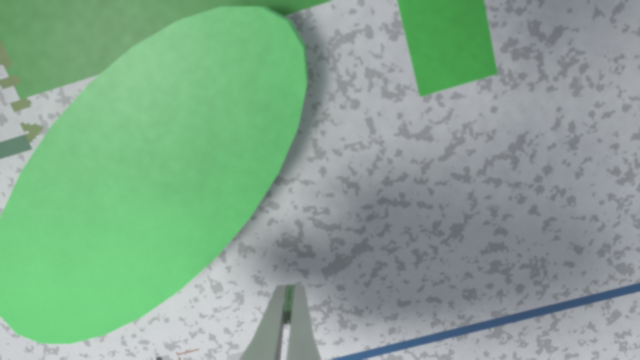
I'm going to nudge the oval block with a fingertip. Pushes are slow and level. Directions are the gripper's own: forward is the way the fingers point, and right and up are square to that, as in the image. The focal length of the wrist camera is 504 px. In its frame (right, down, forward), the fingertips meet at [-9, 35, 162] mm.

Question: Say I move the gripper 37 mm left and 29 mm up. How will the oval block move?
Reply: It slides along with almost no turn.

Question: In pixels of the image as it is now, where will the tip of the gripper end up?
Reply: [164, 207]

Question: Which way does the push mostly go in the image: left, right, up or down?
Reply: left
